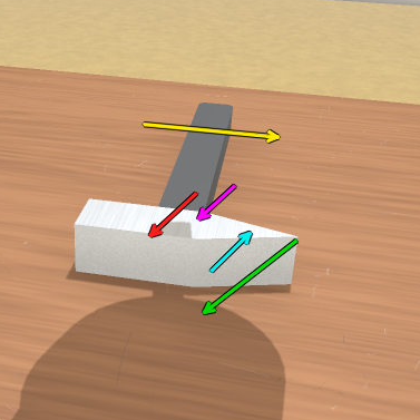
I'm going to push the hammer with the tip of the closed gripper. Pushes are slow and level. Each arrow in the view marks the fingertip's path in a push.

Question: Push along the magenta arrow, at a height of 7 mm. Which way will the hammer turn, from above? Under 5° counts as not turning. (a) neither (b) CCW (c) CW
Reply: b
